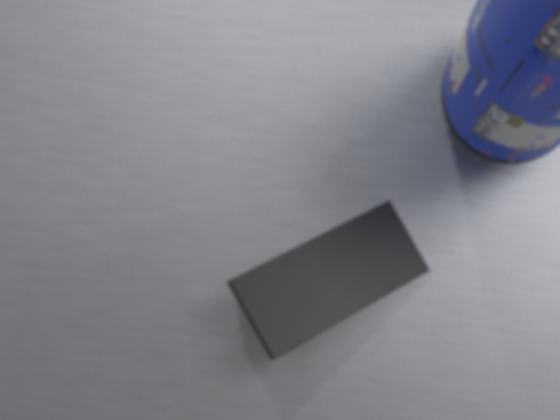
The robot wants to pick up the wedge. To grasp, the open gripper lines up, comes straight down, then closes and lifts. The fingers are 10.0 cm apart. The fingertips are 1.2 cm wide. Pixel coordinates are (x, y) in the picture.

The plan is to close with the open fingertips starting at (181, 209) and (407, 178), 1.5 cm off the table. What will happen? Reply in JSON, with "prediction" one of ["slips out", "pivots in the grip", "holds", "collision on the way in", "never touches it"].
{"prediction": "never touches it"}
